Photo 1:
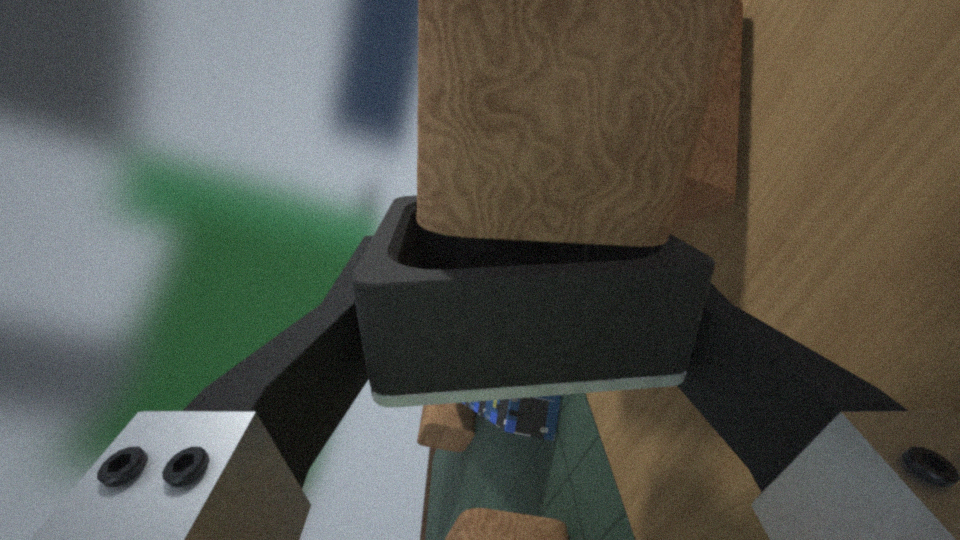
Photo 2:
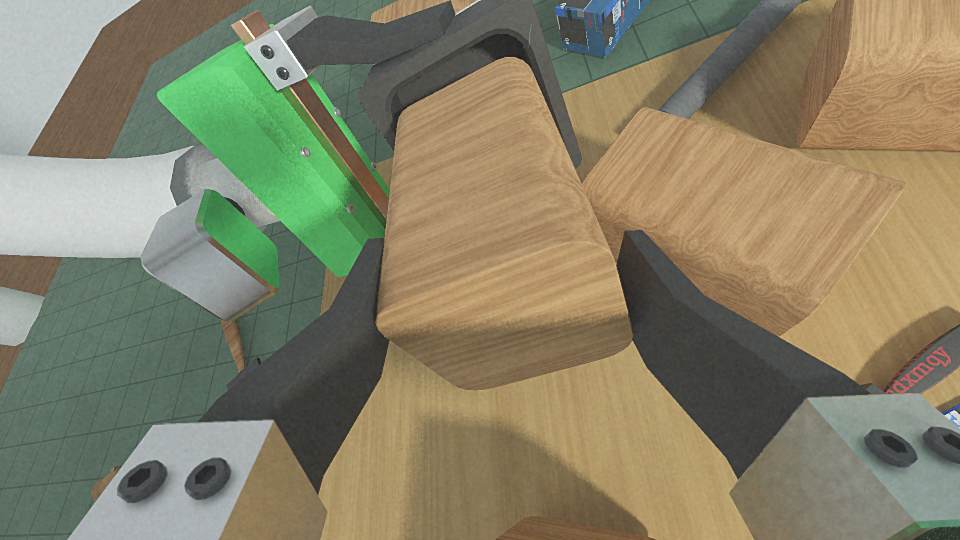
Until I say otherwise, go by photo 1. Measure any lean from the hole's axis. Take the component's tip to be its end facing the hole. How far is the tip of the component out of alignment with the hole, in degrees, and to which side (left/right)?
5.4 degrees, left
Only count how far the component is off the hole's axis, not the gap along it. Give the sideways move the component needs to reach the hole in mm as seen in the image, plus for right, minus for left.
-4.3 mm
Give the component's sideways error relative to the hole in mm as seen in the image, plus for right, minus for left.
+4.3 mm
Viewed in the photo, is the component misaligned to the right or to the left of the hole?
Right
